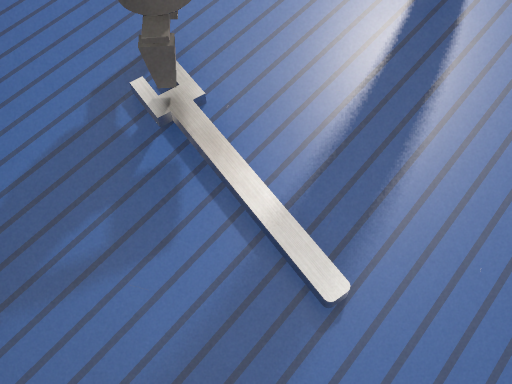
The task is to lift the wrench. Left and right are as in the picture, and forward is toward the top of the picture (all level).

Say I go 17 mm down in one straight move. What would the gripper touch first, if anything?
The wrench
